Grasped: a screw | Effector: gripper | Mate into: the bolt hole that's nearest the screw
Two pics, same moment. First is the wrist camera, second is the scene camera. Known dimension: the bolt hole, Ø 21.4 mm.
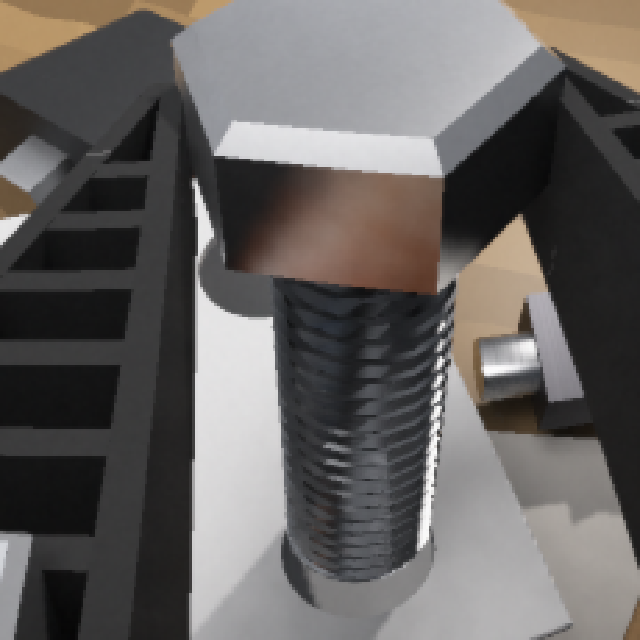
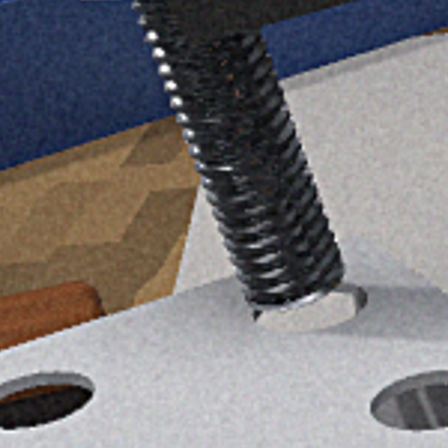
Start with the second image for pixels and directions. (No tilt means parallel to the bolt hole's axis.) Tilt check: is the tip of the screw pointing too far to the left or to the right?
right
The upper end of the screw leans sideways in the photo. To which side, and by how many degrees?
Left, 9.3°
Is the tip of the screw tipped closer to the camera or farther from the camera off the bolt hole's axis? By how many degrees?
Farther, 2.1°
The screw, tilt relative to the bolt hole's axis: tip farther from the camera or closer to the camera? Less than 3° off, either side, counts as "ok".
ok
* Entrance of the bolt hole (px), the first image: x=358, y=548
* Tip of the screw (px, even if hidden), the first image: x=357, y=525
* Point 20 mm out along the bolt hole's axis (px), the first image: x=365, y=497
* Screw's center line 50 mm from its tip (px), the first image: x=364, y=287
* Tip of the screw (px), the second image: x=296, y=285
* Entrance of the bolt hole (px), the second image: x=310, y=305
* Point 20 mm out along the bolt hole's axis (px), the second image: x=293, y=206
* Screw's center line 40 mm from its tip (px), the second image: x=225, y=93
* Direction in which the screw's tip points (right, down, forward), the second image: [0.27, 0.86, 0.44]
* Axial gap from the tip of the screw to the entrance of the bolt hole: 4.6 mm
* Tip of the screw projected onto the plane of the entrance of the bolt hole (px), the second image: x=300, y=308
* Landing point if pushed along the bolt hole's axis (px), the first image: x=356, y=536
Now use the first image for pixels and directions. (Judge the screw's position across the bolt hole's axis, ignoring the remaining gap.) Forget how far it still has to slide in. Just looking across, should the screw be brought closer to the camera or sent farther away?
closer
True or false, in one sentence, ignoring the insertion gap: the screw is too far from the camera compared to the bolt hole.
True, it is too far from the camera.
